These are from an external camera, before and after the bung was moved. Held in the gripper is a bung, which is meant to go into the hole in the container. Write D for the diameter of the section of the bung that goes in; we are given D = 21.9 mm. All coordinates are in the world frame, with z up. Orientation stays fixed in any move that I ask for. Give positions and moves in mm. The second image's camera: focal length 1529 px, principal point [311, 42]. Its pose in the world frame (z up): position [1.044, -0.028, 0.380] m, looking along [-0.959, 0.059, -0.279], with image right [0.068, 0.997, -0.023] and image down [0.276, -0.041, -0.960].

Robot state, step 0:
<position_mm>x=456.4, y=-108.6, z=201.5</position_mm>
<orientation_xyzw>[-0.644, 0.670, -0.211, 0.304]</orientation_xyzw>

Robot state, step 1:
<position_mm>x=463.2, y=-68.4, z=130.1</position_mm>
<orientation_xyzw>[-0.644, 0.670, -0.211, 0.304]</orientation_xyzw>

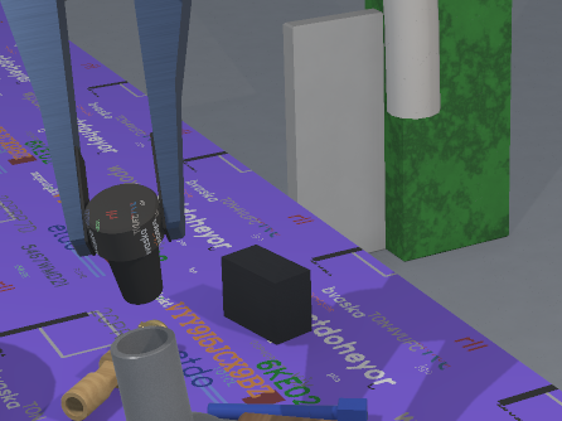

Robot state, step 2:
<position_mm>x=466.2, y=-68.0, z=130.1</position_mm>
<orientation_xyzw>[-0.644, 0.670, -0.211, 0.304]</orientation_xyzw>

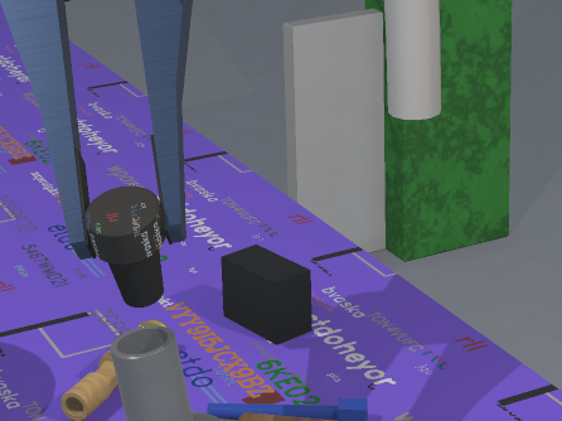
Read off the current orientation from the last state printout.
[-0.644, 0.670, -0.211, 0.304]
